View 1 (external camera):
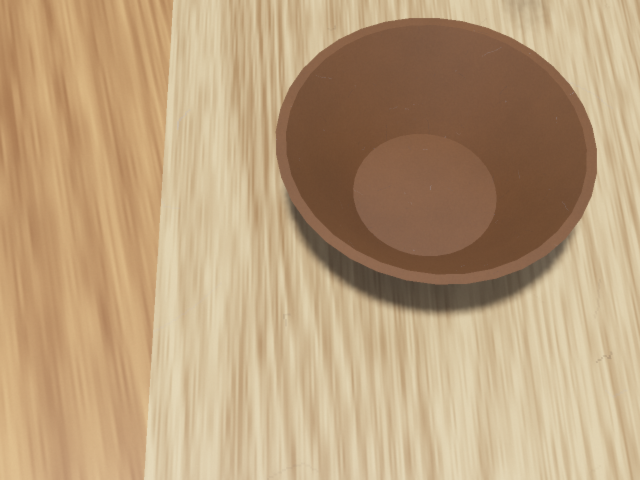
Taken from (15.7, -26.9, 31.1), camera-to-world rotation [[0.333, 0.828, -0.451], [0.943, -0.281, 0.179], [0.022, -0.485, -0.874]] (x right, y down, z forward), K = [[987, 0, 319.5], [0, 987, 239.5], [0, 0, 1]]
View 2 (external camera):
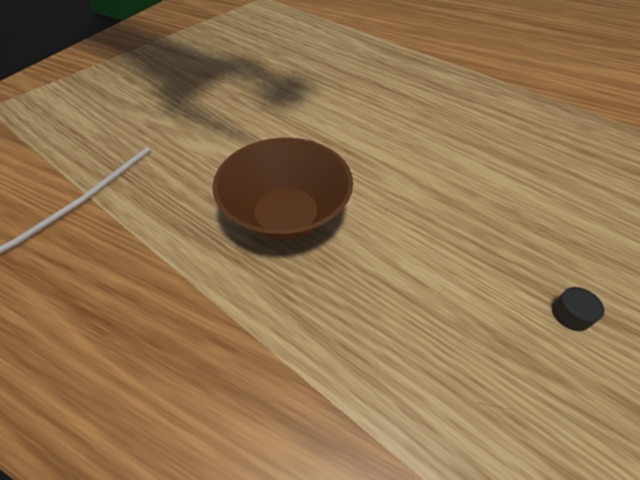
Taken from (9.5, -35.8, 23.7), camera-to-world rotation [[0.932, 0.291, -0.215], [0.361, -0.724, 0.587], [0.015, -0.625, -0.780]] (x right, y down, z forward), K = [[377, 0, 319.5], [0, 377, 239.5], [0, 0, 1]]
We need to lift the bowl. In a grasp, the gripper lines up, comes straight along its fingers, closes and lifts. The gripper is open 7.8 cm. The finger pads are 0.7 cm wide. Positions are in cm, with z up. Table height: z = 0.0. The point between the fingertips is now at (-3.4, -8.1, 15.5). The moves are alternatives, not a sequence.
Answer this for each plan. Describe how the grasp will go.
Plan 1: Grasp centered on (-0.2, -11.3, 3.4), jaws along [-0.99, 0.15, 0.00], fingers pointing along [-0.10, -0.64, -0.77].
It slips out as the fingers close.
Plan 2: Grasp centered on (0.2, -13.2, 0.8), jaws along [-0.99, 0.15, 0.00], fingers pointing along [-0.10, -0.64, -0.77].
It slips out as the fingers close.
